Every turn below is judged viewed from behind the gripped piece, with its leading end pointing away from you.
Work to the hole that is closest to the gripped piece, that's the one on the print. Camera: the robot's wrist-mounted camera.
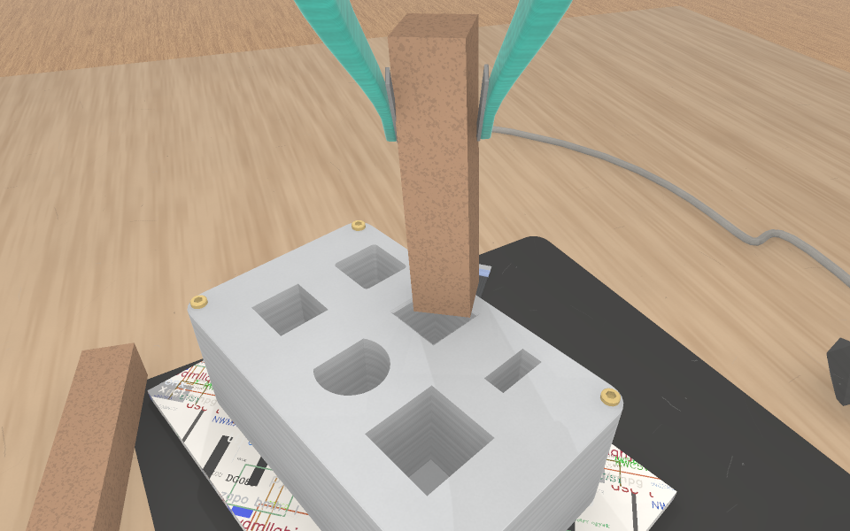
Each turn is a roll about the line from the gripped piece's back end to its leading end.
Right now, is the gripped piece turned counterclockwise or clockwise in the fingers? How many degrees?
12.5° clockwise
